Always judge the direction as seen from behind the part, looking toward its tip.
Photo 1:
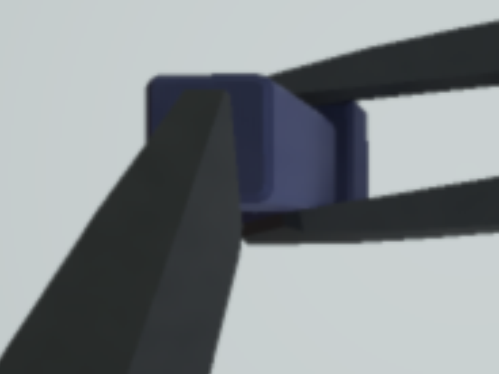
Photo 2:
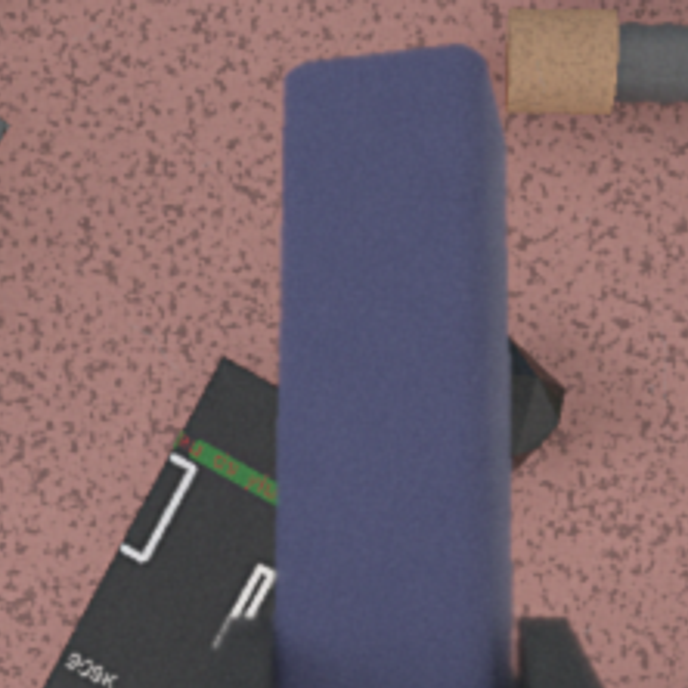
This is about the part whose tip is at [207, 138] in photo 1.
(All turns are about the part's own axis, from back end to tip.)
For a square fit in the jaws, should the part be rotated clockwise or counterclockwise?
Clockwise

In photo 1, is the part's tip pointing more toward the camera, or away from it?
Toward

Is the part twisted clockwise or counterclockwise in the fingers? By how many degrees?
11 deg counterclockwise
